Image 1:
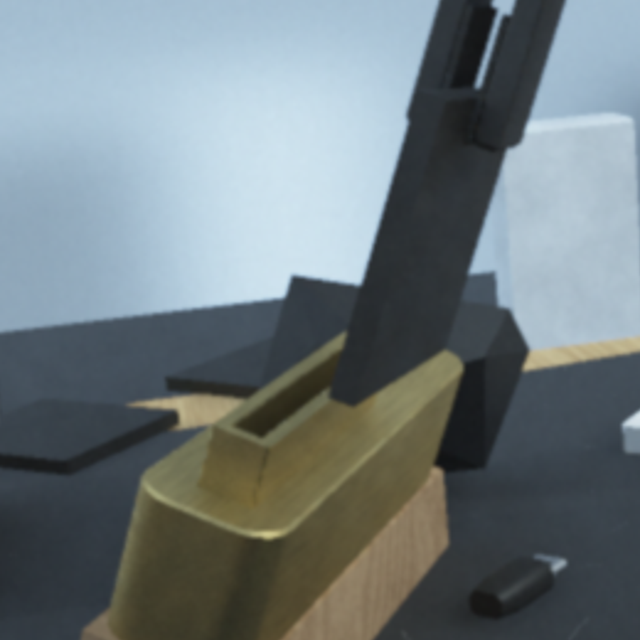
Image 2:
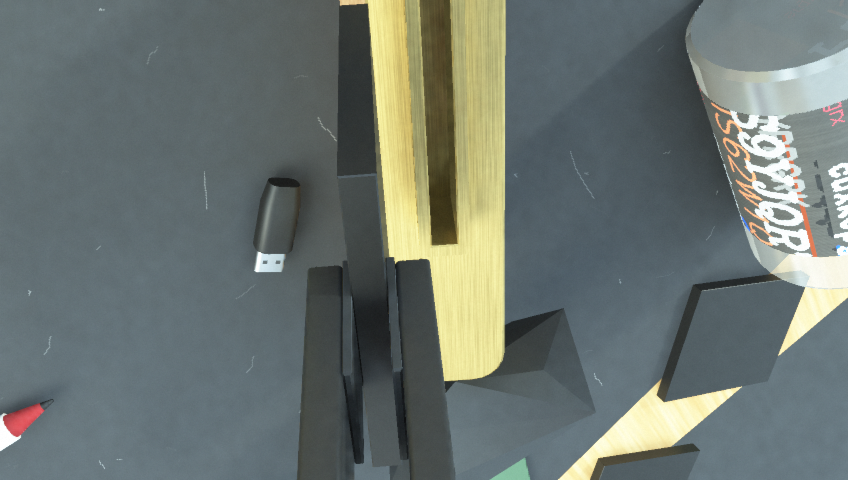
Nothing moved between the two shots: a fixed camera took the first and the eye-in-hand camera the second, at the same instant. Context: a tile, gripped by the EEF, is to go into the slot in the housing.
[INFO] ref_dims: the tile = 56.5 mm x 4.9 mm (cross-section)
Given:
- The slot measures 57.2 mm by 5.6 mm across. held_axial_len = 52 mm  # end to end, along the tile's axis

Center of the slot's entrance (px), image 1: [309, 385]
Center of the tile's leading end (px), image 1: [391, 372]
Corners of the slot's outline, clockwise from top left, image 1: [231, 425], [348, 341], [374, 351], [261, 437]
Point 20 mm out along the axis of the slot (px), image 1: [336, 286]
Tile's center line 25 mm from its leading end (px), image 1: [430, 241]
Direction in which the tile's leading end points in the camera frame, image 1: [-0.28, 0.92, 0.26]
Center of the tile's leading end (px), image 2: [367, 146]
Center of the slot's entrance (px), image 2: [439, 124]
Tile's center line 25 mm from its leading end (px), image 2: [370, 226]
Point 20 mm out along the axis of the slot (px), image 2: [447, 171]
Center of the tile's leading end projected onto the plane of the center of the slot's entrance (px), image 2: [367, 127]
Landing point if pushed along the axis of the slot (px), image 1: [379, 413]
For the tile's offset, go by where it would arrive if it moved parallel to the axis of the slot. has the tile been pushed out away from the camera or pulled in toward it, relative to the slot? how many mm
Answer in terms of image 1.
pulled in toward the camera, 3.8 mm
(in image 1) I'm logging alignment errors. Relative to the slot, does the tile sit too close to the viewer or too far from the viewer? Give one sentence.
It sits too close to the viewer.
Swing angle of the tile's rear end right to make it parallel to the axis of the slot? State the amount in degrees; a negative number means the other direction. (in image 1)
-0.5
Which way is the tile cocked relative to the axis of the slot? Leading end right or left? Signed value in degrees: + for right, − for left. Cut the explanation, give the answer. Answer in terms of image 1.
-0.5
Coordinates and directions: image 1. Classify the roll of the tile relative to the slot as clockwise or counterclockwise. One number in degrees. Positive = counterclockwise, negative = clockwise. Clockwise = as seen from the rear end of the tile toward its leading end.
0.0
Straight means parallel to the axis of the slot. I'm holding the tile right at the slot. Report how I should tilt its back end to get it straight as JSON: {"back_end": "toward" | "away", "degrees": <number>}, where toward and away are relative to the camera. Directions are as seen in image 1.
{"back_end": "toward", "degrees": 5.4}
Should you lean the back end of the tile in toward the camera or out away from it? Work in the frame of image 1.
toward
